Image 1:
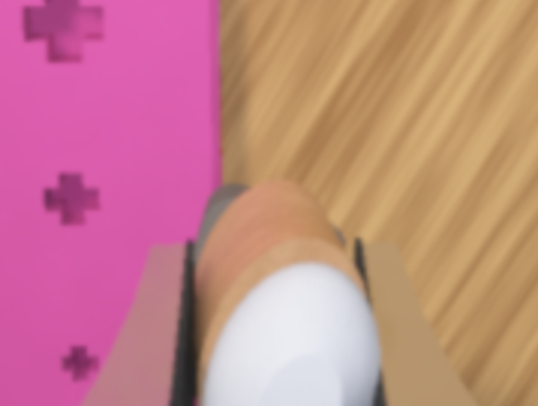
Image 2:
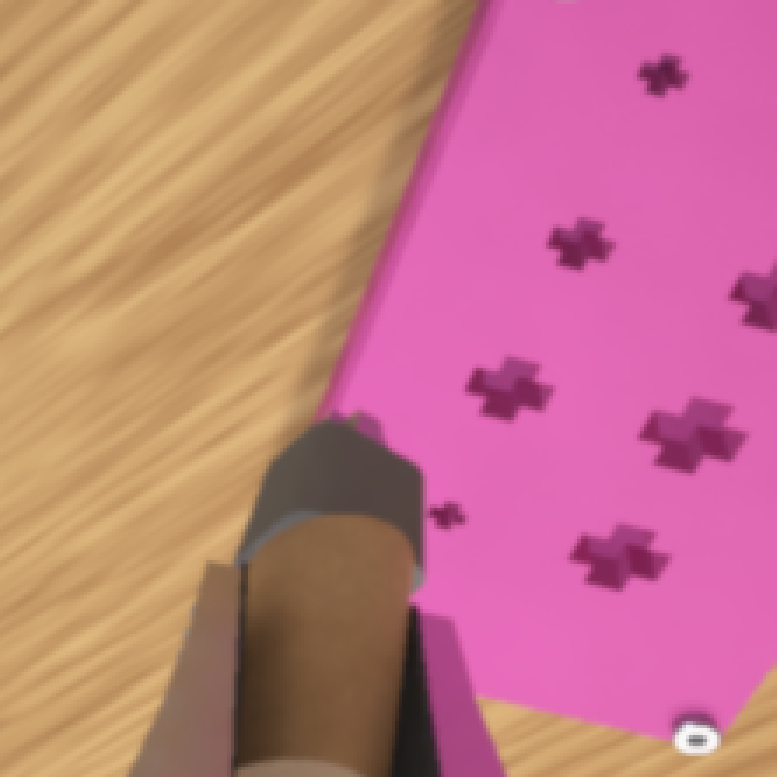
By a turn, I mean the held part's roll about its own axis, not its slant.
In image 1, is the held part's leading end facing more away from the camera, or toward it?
Away
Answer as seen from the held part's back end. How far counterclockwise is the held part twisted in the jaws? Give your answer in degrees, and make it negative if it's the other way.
-17
